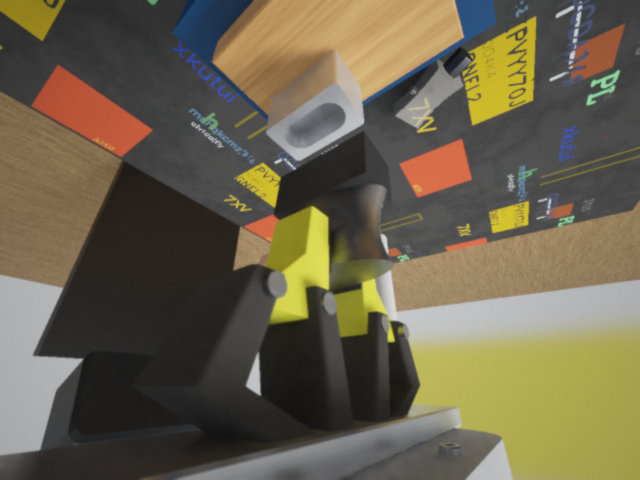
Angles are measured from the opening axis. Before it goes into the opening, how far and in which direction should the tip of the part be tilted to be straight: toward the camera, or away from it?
4° toward the camera
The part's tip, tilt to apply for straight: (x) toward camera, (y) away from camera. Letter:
x
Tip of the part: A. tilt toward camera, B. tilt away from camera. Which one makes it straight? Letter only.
A
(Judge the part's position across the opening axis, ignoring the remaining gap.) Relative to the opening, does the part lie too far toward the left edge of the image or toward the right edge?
It lies too far toward the right edge.
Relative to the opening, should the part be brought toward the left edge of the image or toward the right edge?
It should be brought toward the left edge.
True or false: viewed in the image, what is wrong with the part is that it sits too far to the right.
True
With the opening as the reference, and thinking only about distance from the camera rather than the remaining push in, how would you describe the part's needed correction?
Closer to the camera
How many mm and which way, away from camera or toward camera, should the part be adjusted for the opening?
4.2 mm toward the camera.
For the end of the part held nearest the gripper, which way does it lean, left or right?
left
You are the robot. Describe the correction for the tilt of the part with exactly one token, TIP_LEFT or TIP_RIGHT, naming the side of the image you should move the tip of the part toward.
TIP_LEFT
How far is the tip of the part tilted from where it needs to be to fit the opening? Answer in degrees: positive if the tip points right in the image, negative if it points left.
+3°
